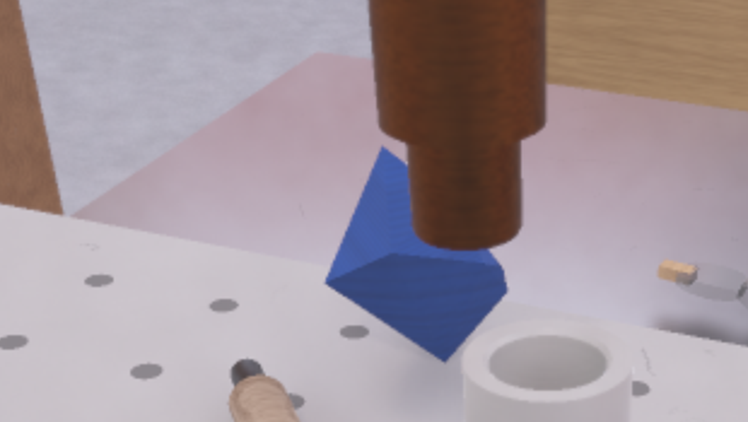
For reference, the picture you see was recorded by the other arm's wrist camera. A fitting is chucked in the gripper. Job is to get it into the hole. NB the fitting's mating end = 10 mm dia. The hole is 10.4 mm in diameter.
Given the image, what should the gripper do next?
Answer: Move the fitting 6.9 mm right and 10.6 mm toward the camera. Then slide it straight in.
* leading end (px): (467, 229)
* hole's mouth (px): (547, 358)
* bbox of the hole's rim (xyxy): [488, 331, 606, 387]
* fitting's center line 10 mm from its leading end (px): (462, 116)
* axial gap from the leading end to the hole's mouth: 7.5 mm
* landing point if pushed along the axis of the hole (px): (470, 305)
